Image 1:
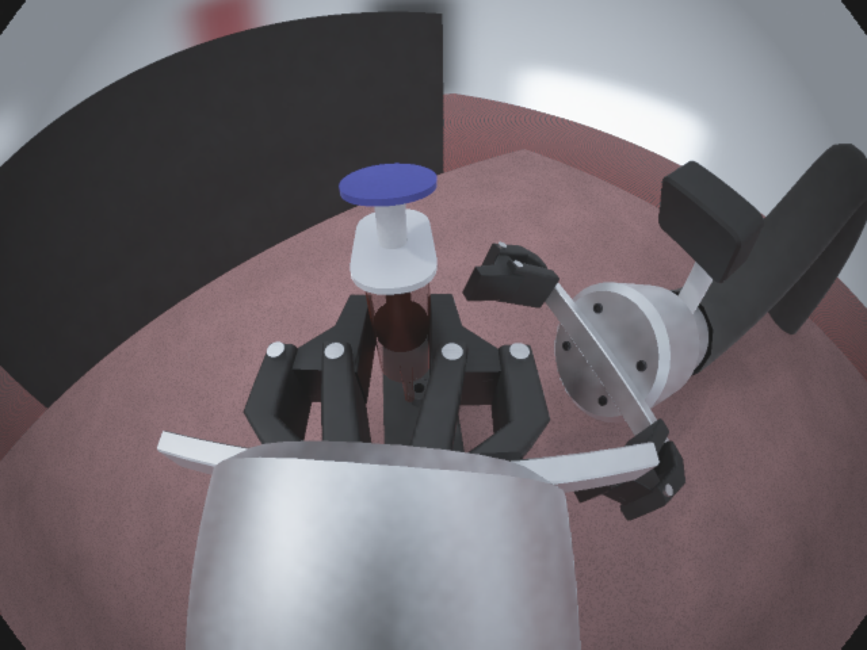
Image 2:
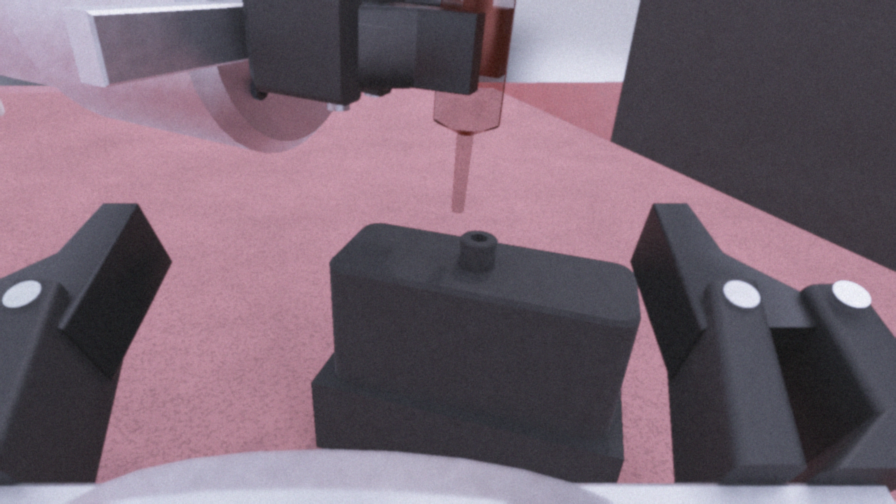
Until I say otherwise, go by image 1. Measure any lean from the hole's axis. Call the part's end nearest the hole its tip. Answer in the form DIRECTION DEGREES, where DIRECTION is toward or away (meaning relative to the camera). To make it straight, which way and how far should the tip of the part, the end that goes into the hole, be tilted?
away 2
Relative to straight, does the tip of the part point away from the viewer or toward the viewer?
toward
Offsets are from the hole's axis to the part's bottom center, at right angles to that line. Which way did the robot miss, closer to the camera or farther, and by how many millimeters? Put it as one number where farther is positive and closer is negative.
-6.9 mm
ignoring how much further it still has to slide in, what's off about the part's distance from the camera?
it's too close
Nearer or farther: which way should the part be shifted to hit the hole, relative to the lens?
Farther
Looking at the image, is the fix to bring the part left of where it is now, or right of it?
The fix is to bring it right.
